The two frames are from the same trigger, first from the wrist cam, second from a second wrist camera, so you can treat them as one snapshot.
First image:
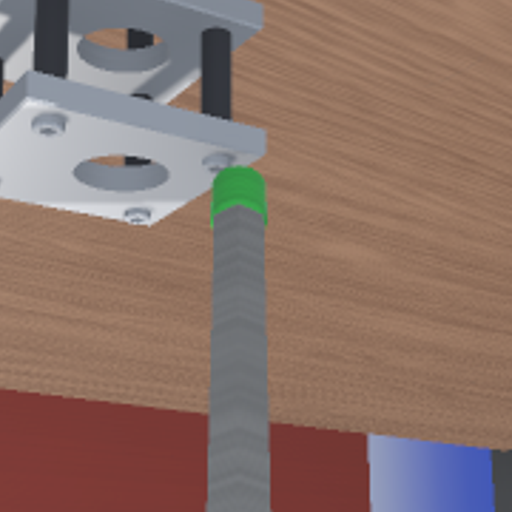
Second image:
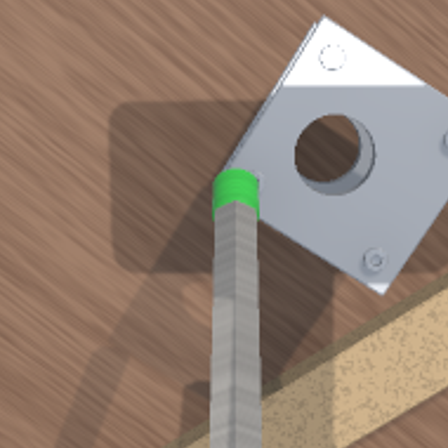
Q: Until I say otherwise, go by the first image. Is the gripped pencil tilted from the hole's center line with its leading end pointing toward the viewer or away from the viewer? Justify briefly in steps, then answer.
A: If it were straight, the gripped pencil would be seen about 69° from end-on
It's seen about 37° from end-on
Its tail end leans 69 - 37 = 32° toward the viewer, so its leading end points away from the viewer
Answer: away
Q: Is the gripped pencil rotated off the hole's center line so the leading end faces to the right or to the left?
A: right
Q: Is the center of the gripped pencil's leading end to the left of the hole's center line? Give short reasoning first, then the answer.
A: Leading end at (238, 183), hole at (121, 174)
Gap along the axis ≈ 3.7 mm
Pushed straight in, it lands at (238, 161)
Its miss has a component of 117.1 px to the right
Scale that way ≈ 6.33 px/mm
Offset = 117.1 / 6.33 = 18.5 mm
Answer: no
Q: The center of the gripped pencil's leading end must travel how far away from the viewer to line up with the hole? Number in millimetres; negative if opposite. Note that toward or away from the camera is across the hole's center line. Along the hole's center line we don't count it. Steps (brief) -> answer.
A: Leading end at (238, 183), hole at (121, 174)
Gap along the axis ≈ 3.7 mm
Pushed straight in, it lands at (238, 161)
Its miss has a component of 14.4 px toward the viewer
Scale that way ≈ 2.41 px/mm
Offset = 14.4 / 2.41 = 6.0 mm
Answer: 6.0
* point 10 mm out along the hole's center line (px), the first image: (120, 233)
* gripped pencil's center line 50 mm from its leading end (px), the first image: (238, 430)
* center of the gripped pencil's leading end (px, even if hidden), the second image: (235, 183)
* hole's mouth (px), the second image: (334, 155)
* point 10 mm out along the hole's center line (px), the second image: (340, 159)
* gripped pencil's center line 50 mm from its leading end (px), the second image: (235, 388)
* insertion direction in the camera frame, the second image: [0.01, -0.24, 0.97]
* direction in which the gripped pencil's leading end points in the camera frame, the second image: [0.00, -0.71, 0.71]
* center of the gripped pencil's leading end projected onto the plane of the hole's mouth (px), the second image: (235, 181)
